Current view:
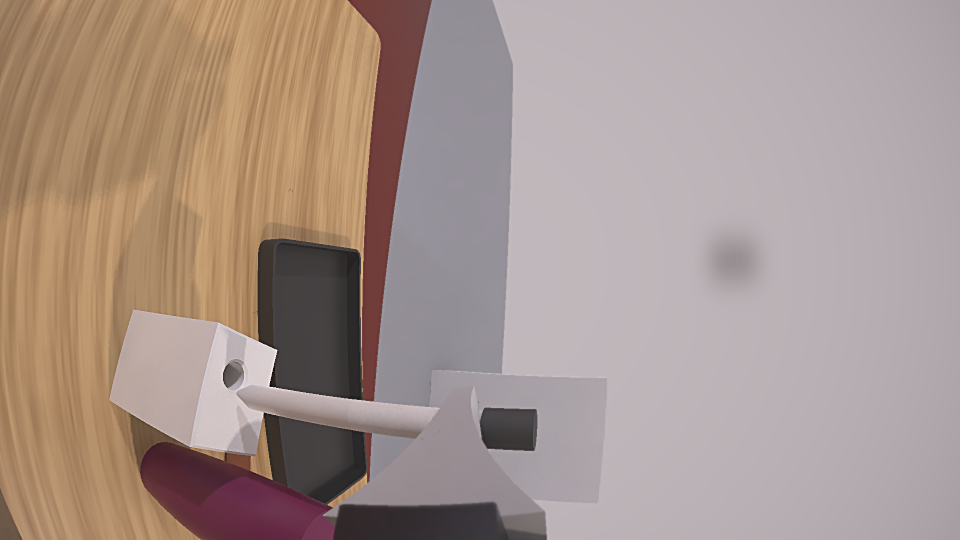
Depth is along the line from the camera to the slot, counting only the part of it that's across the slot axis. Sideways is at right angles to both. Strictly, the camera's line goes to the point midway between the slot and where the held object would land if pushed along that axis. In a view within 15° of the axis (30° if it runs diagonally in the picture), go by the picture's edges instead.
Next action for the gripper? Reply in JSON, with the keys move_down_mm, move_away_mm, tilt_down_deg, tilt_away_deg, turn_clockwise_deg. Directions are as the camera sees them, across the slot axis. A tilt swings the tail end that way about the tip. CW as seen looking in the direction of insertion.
{"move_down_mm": -5.9, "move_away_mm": -0.3, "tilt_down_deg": 2, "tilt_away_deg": -1, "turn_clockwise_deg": 0}
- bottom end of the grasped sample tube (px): [238, 393]
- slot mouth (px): [235, 376]
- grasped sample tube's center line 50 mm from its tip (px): [351, 414]
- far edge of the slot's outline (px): [245, 379]
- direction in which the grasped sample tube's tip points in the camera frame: [-0.97, 0.03, 0.25]
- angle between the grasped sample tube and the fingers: 79.0 degrees
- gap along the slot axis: 3.3 mm
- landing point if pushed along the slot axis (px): [233, 391]
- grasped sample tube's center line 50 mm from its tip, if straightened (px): [349, 420]
